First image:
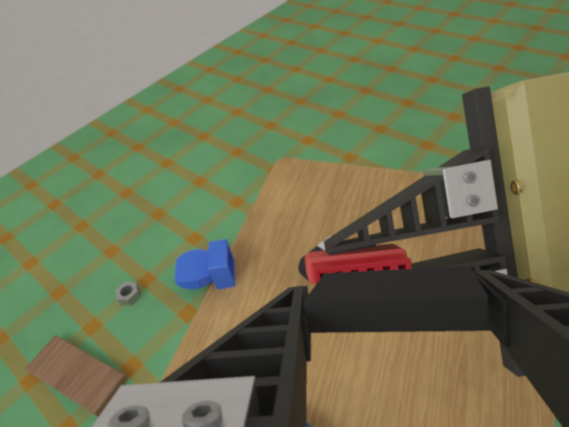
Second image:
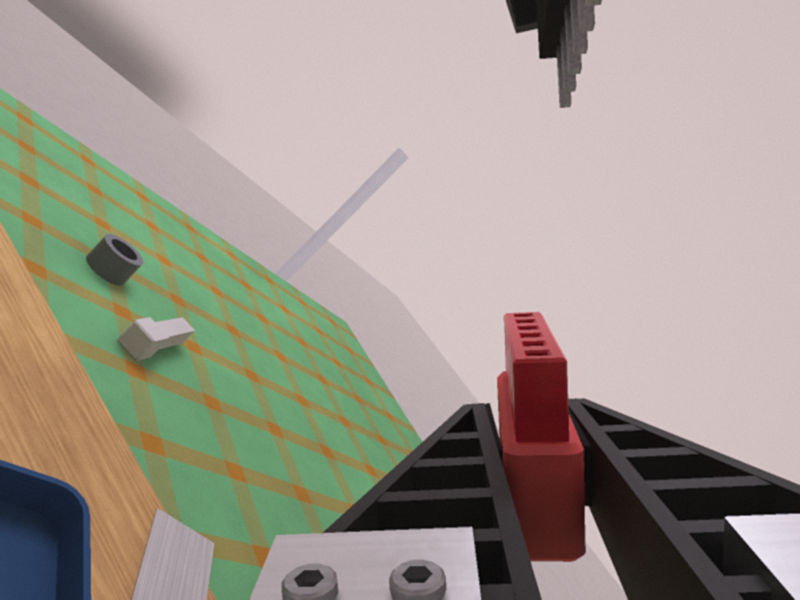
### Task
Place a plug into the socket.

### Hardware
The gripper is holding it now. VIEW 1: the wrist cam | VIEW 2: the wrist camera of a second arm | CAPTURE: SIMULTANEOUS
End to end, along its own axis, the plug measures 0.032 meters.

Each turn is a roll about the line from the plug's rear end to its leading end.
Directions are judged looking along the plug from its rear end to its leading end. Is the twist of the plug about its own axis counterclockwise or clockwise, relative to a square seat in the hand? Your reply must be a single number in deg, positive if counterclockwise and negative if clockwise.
+0.1
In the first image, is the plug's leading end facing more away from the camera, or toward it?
away
